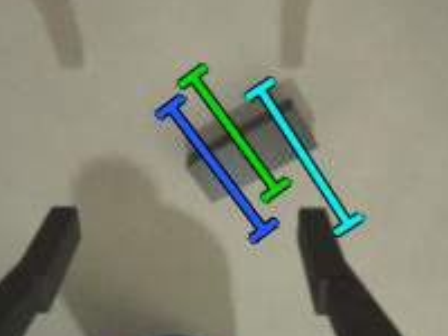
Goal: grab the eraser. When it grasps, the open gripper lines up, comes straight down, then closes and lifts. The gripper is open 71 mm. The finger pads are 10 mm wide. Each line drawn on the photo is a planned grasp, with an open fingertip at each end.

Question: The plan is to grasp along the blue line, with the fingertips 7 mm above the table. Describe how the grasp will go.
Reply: It's held firmly, and lifts cleanly.
